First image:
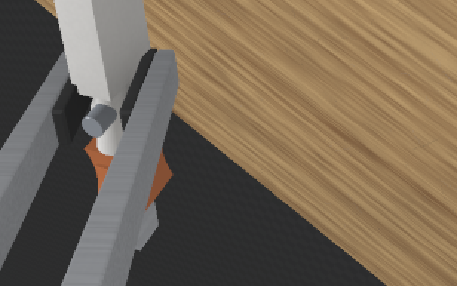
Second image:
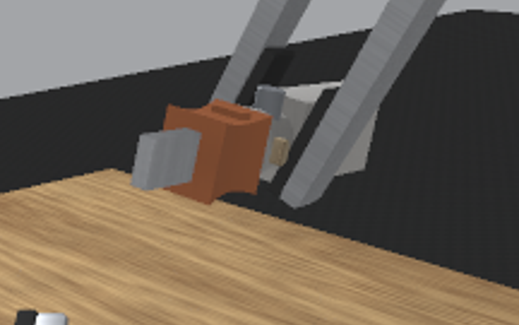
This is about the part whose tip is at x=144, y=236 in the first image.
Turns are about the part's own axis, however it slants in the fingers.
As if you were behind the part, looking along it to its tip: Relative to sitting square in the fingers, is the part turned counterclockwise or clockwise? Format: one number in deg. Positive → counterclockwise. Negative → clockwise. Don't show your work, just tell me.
-18
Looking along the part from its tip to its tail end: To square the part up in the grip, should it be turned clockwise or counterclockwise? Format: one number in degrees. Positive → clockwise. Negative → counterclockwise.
18
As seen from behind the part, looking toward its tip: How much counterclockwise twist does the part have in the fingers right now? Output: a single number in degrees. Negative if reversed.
-18
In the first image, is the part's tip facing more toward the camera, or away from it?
Away
